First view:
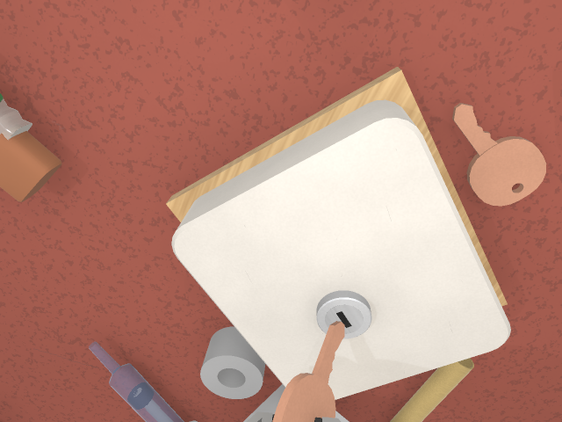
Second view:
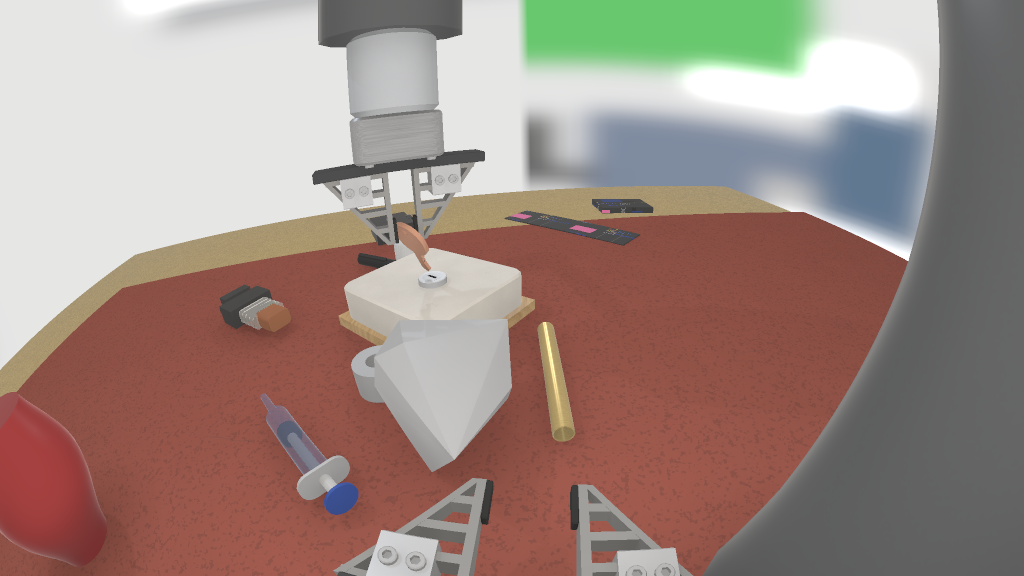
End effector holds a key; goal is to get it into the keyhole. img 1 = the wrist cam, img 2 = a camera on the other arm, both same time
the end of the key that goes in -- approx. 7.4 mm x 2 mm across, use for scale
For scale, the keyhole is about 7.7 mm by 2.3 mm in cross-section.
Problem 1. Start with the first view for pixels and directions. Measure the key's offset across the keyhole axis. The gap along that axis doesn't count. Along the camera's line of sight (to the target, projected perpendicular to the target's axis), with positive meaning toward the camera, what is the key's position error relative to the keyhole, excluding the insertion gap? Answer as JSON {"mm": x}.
{"mm": 2.6}
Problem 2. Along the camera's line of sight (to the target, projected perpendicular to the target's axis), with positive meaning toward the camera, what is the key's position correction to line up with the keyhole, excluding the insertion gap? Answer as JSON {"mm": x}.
{"mm": -2.6}
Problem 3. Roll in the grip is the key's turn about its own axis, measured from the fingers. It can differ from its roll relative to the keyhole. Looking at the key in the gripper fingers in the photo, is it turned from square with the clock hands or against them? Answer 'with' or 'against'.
against
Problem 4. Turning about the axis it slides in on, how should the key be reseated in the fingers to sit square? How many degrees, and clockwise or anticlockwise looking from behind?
35 degrees clockwise
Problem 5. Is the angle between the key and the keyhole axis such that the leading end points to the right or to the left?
Right
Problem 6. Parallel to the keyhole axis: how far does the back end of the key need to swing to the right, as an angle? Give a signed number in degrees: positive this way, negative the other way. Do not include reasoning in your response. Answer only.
22
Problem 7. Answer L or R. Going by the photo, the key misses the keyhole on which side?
L
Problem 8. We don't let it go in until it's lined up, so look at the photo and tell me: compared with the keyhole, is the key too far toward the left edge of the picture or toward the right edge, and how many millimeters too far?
Toward the left edge, 1.3 mm
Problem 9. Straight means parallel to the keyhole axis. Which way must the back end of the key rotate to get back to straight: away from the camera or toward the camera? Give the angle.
Toward the camera, 23°
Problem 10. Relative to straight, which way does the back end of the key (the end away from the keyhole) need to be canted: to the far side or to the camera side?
Camera side
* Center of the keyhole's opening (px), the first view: [344, 319]
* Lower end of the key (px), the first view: [340, 323]
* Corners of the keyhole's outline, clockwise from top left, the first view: [335, 313], [341, 310], [351, 325], [346, 328]
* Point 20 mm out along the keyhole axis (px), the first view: [347, 366]
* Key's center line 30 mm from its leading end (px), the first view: [308, 413]
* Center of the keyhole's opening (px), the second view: [432, 276]
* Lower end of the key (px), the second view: [428, 269]
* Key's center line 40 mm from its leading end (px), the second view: [406, 229]
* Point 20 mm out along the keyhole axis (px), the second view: [428, 248]
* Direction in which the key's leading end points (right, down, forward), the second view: [0.16, 0.53, 0.84]
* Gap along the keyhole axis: 4.3 mm
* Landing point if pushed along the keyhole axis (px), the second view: [429, 275]
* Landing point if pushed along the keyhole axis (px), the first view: [339, 314]
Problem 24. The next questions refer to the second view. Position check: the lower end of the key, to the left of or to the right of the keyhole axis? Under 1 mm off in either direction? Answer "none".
Left
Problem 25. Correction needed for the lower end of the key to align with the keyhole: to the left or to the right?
Right
